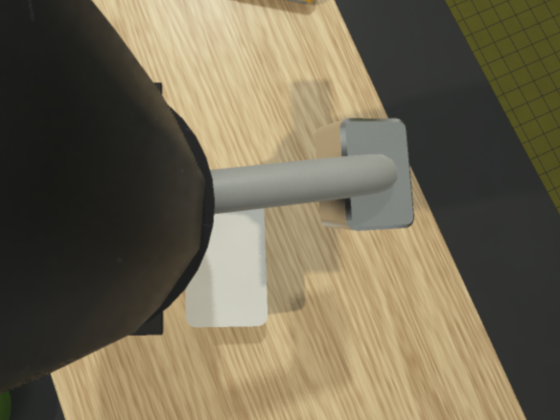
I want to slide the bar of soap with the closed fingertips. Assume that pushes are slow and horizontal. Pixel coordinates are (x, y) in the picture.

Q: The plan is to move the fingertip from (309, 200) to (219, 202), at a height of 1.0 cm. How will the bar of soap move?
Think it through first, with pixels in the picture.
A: In the picture, it goes mostly left.
The center of mass is at (224, 259).
The push's line passes above the center of mass.
Pushing left, above the center of mass, turns it counterclockwise.
Answer: It slides, and turns counterclockwise by about 30° (seen from above).
